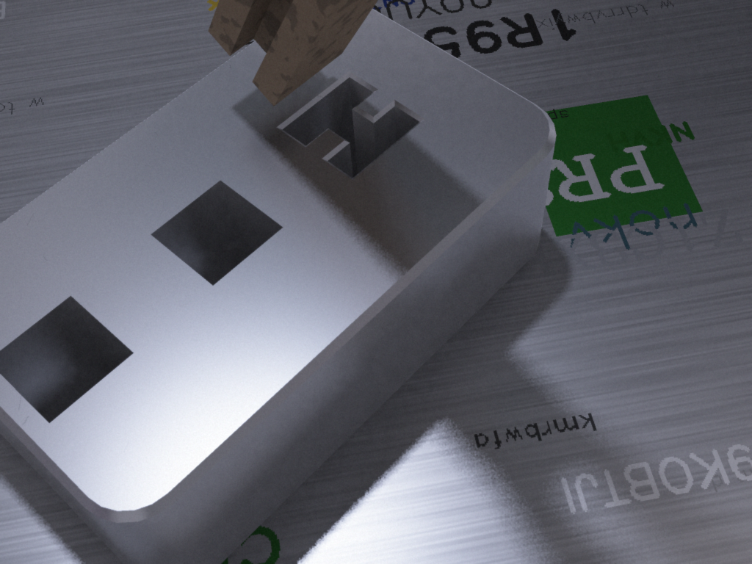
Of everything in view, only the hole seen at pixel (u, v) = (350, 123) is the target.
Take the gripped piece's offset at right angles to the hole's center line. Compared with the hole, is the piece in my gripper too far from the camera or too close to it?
It's too far from the camera.
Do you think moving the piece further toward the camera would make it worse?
No
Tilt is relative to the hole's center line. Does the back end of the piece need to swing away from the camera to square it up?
Yes
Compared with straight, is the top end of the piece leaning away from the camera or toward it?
Toward
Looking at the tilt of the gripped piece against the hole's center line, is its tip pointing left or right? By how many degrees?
18 deg left
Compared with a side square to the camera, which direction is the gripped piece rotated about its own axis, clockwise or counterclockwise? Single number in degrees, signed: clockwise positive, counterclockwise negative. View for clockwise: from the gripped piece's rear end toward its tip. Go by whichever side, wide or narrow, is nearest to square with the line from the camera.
23
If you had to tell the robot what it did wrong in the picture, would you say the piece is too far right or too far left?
I'd say it's too far left.
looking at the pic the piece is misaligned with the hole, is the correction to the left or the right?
to the right
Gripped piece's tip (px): x=275, y=44
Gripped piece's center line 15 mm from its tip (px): x=291, y=14
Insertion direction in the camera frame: [0.04, 0.57, 0.82]
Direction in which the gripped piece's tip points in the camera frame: [-0.32, 0.21, 0.92]
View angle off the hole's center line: 44 deg
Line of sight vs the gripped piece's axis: 29 deg
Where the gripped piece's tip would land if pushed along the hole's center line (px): x=281, y=84
